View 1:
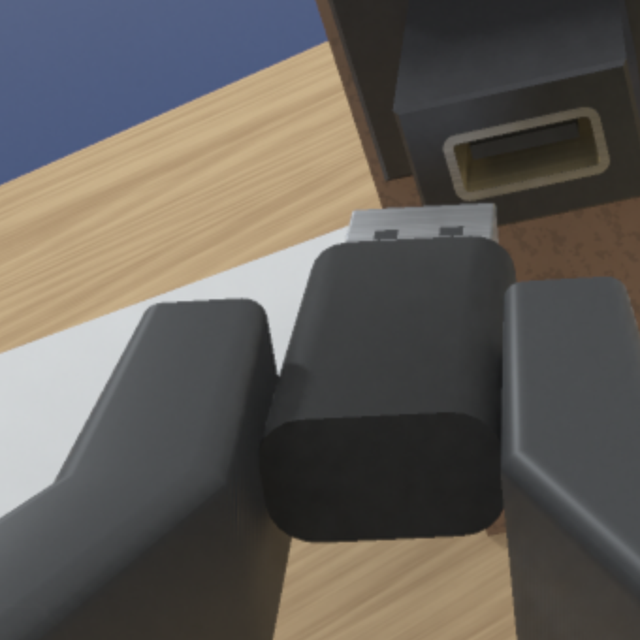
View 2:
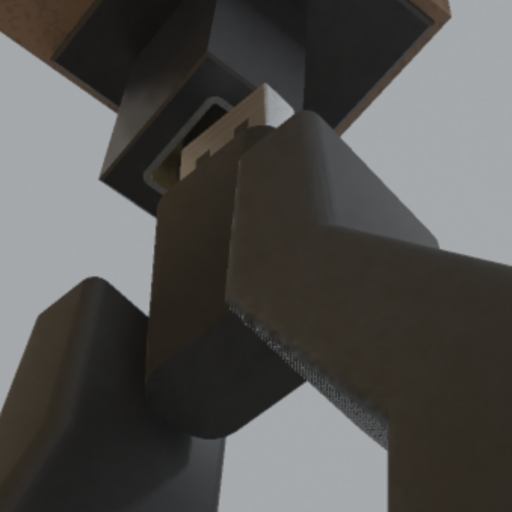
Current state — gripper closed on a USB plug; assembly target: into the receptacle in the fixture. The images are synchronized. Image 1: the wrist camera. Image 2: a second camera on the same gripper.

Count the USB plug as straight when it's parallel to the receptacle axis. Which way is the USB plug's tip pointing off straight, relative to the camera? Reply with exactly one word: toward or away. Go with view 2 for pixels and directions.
toward

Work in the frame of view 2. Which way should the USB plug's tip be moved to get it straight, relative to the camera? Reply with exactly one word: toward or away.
away

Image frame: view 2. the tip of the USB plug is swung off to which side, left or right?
left

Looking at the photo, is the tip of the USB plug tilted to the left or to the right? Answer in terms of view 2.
To the left.

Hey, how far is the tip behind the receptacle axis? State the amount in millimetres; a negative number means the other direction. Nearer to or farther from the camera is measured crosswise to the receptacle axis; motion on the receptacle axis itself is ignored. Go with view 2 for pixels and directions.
-8

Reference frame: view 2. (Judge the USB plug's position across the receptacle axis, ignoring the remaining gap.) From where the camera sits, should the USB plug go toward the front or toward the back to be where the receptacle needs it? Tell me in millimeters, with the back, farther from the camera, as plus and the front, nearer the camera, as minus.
+8 mm

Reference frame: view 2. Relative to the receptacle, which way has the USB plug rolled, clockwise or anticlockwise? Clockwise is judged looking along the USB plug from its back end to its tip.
Clockwise

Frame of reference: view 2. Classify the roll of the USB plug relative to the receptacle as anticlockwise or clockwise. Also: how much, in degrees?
Clockwise, 9.6°

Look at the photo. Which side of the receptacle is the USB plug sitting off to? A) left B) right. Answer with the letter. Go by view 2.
B

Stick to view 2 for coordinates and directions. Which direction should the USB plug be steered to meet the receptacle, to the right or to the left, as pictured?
It should be steered to the left.
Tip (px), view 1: (426, 230)
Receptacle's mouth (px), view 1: (526, 154)
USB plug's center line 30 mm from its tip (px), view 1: (396, 405)
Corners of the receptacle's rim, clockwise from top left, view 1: (451, 144), (589, 114), (601, 164), (465, 193)
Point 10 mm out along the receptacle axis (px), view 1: (527, 206)
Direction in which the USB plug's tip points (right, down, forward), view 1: [-0.01, -0.51, 0.86]
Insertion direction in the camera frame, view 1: [-0.04, -0.57, 0.82]
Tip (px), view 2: (237, 130)
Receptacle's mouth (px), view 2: (198, 152)
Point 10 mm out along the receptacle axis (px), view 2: (190, 196)
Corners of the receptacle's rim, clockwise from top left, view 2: (214, 101), (249, 127), (183, 201), (149, 177)
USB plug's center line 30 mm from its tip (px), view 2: (238, 299)
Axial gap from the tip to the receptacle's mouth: 9 mm
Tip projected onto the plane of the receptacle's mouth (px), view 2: (242, 93)
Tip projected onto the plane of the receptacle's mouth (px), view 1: (430, 182)
